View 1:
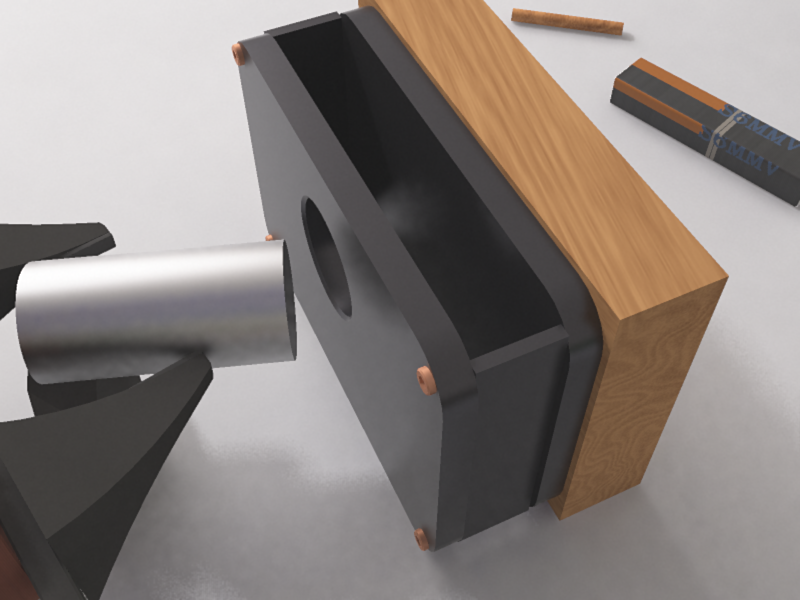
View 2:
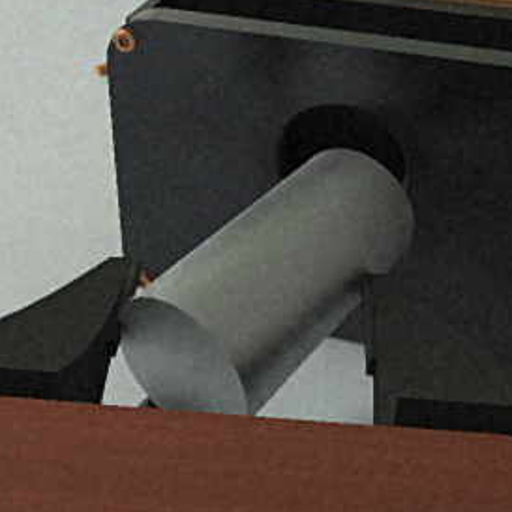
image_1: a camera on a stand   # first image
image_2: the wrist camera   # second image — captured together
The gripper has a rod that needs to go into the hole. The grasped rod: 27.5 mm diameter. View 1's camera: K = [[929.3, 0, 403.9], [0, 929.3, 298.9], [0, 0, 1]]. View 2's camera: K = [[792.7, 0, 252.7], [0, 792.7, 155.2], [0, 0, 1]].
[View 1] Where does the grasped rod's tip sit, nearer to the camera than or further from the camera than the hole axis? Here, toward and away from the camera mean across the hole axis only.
nearer

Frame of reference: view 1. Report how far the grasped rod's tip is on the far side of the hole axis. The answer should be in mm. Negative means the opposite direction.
-1.4

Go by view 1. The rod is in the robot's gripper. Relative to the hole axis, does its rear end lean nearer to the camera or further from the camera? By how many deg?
further, 13°

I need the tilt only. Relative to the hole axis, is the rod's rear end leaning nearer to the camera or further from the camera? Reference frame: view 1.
further

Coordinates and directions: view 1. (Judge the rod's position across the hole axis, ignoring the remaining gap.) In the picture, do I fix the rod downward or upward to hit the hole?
Fix it upward in the picture.

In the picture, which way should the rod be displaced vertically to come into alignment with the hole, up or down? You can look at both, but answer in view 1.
Up

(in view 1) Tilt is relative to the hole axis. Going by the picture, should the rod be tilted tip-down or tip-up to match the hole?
tip-up

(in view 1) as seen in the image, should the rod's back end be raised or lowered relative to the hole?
it should be lowered.
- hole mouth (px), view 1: (325, 259)
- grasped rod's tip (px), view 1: (290, 300)
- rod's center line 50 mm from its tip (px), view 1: (66, 320)
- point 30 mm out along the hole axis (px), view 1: (200, 302)
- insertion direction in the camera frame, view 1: [0.90, -0.34, 0.26]
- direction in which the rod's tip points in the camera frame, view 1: [0.99, -0.09, 0.04]
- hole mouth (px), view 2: (339, 166)
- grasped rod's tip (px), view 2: (354, 208)
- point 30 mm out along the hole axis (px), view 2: (307, 244)
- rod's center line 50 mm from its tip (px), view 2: (202, 348)
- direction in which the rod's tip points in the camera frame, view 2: [0.59, -0.42, 0.69]
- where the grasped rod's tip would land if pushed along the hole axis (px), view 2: (363, 181)
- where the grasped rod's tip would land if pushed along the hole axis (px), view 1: (335, 283)

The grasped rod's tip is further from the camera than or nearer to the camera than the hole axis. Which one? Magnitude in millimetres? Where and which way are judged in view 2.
further, 1.4 mm

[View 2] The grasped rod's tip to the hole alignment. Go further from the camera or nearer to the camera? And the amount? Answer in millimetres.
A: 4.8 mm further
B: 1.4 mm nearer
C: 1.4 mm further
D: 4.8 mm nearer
B
